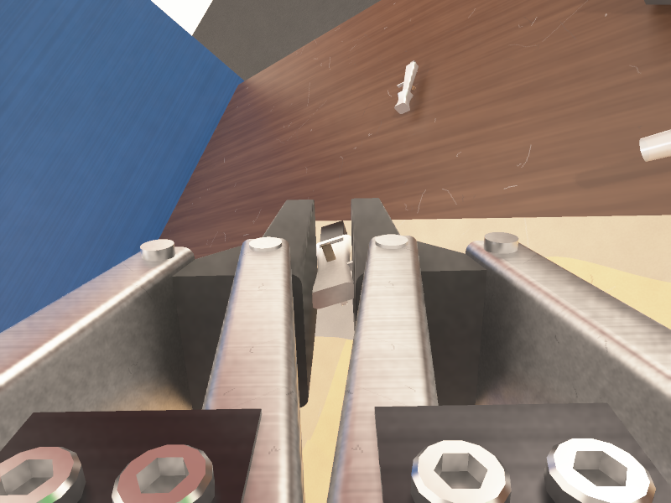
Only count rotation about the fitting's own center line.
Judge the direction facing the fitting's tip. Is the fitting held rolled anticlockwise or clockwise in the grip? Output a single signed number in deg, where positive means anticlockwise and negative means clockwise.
-17
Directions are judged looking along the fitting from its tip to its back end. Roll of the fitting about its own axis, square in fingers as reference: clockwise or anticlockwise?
Clockwise
